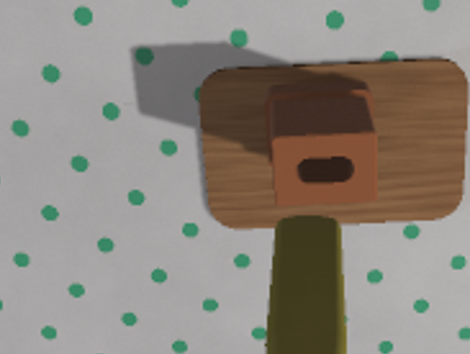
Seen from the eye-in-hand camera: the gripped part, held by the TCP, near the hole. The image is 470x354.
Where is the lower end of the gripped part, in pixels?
(308, 223)
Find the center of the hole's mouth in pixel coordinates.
(325, 170)
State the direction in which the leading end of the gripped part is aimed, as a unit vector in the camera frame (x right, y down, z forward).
[0.01, -0.54, 0.84]
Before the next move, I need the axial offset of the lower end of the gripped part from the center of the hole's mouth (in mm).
61.2 mm
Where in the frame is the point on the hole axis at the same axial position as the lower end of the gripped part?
(337, 260)
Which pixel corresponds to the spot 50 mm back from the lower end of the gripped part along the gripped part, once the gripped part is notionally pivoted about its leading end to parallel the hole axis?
(317, 325)
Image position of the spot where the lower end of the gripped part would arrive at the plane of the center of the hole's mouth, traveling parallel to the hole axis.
(301, 138)
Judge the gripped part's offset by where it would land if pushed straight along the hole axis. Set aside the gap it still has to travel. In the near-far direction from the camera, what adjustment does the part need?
Move it farther from the camera.
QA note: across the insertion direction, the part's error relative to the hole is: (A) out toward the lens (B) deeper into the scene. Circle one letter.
A
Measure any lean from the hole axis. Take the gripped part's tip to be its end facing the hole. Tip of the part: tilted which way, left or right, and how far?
2° to the right
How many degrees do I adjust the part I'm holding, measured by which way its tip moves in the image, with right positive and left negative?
-2°
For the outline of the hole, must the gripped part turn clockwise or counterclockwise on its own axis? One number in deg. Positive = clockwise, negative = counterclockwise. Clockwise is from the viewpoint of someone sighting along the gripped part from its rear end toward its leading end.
-2
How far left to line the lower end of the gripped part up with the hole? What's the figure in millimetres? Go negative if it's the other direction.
-6.2
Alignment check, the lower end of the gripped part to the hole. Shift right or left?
right
